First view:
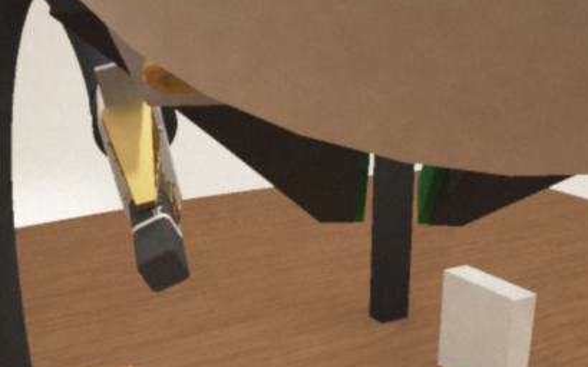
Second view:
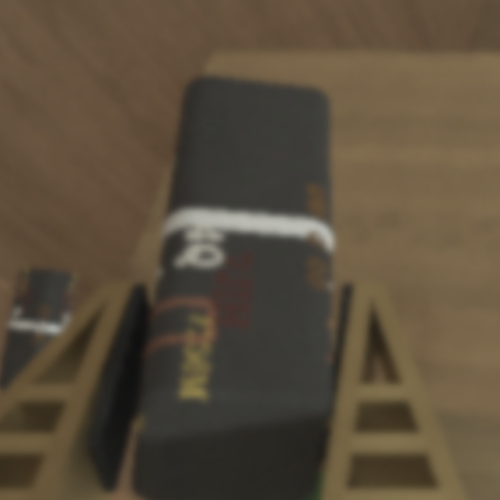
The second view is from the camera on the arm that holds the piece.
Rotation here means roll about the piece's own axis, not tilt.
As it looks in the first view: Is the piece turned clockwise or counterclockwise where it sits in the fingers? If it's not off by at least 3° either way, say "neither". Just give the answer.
counterclockwise
